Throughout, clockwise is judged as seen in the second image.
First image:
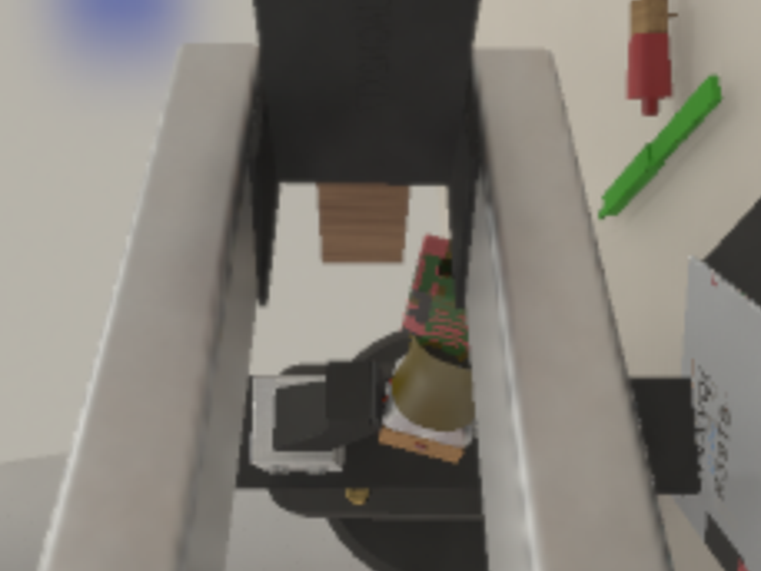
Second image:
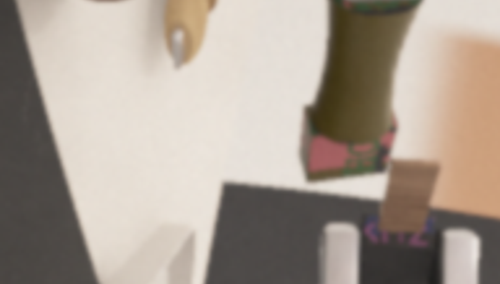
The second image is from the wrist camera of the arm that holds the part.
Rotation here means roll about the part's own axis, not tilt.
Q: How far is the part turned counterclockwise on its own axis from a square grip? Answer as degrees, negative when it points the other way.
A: 13
